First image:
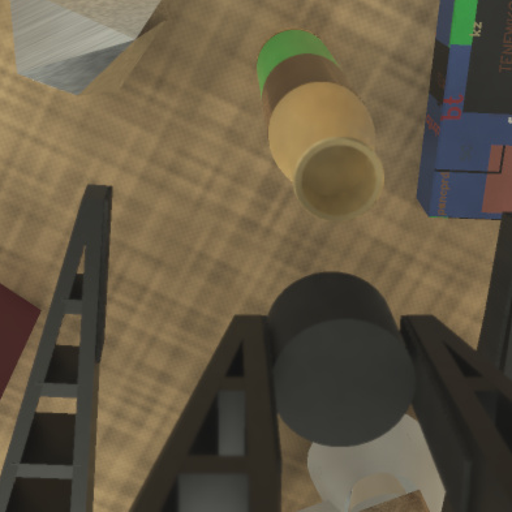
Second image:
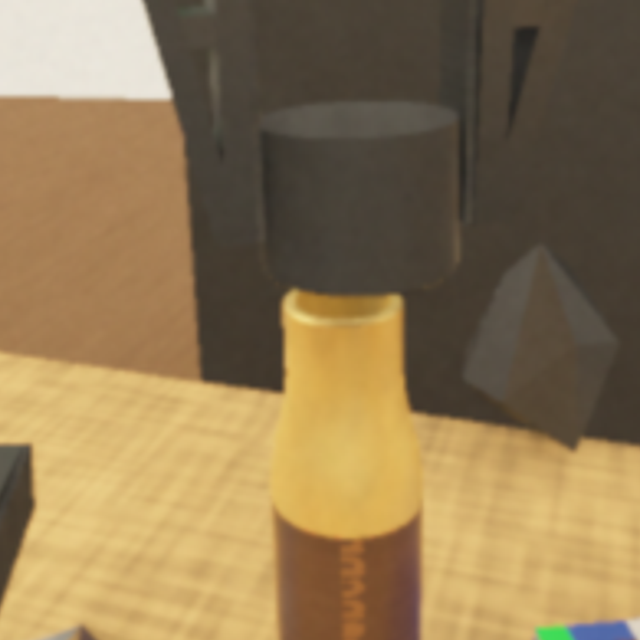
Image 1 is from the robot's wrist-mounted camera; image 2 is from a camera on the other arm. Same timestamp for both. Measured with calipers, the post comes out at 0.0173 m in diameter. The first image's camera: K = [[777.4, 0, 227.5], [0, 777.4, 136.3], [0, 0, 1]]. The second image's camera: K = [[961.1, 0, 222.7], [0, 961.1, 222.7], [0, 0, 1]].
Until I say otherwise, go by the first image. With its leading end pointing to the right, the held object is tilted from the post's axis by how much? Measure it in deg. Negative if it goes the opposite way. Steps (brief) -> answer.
Leading end at x=328, y=329
10 mm back along its center line: x=336, y=359
If it were straight, that would be at x=336, y=360
The difference has a component of 0.7 px to the right
At about 6.0 px/mm, that's 0.7 / 6.0 = 0.1 mm
Its rear end leans asin(0.1 / 10) = 1° that way, so its leading end points to the left
=> -1
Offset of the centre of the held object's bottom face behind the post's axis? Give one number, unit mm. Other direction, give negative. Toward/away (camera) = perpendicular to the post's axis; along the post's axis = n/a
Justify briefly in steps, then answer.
The first image: leading end at x=328, y=329, post at x=338, y=180
The second image: leading end at x=358, y=264, post at x=342, y=299
Let g be the gap along the axis, d the offset away from the first image's camera, and s the offset to the right in the first image
s ≈ -9.5 mm
In the first image it looks 24.1 mm out along the axis: 0.37 g + 0.93 d + 0.08 s = 24.1
In the second image it looks 4.2 mm out along the axis: 0.92 g - 0.34 d + 0.19 s = 4.2
Solving: g = 14.3 mm, d = 21.0 mm
=> 21.0
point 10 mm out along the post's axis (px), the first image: x=346, y=200
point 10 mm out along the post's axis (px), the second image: x=341, y=235
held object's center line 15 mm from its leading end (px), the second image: x=355, y=140
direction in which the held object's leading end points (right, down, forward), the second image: [0.06, 0.96, 0.28]
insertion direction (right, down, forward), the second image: [0.06, 0.95, 0.31]
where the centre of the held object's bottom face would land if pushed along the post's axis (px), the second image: x=359, y=373
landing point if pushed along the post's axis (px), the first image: x=319, y=290
